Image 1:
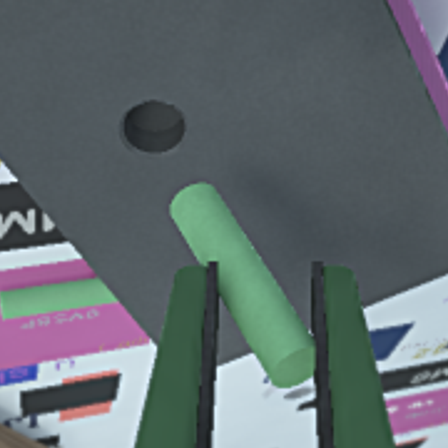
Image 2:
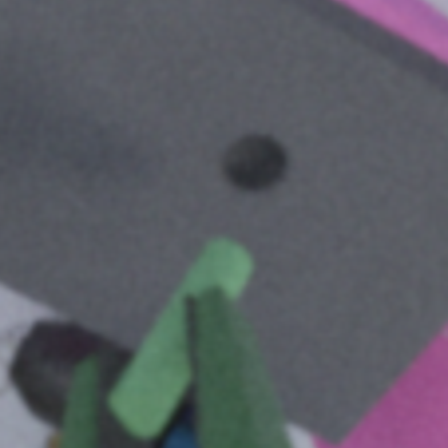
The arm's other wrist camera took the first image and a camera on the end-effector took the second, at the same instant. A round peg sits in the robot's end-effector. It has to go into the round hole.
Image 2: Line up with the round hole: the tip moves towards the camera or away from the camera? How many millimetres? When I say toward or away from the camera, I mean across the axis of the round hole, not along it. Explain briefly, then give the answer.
Image 2: tip at [227, 260], round hole at [253, 164]
Image 1: tip at [194, 203], round hole at [154, 130]
Let g be the gap along the axis, d the offset away from image 2's camera, and s the offset to the right in image 2
s ≈ -3.7 mm
In image 2 it looks 11.7 mm out along the axis: 0.47 g + 0.88 d + 0.02 s = 11.7
In image 1 it looks 9.1 mm out along the axis: 0.56 g - 0.74 d - 0.38 s = 9.1
Solving: g = 18.4 mm, d = 3.5 mm
So: 3.5 mm towards

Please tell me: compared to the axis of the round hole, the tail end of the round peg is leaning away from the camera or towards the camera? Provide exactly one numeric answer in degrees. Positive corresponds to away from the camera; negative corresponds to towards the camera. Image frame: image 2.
6

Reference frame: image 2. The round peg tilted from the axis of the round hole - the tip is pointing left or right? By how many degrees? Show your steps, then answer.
Tip at [227, 260]
20 mm back along its center line: [164, 363]
If it were straight, that would be at [227, 355]
The difference has a component of 63.3 px left
At about 8.82 px/mm, that's 63.3 / 8.82 = 7.2 mm
Its tail end leans asin(7.2 / 20) = 21° that way, so its tip points right
So: 21° right

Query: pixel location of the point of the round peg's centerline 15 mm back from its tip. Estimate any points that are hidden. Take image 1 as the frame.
[244, 283]

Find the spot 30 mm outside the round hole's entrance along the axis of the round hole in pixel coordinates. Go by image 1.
[154, 273]

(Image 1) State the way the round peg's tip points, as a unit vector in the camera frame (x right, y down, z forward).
[-0.44, -0.66, 0.61]

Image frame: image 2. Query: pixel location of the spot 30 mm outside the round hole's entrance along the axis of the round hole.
[258, 286]

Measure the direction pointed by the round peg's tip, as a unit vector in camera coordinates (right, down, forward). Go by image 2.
[0.42, -0.63, 0.65]

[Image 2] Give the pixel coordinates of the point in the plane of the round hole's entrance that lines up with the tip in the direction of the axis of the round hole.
[226, 188]

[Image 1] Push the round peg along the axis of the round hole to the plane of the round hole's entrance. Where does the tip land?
[190, 121]

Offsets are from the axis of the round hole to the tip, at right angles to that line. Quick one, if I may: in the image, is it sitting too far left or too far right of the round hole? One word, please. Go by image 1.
right

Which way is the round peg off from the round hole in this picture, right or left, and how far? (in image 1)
Right, 5.0 mm
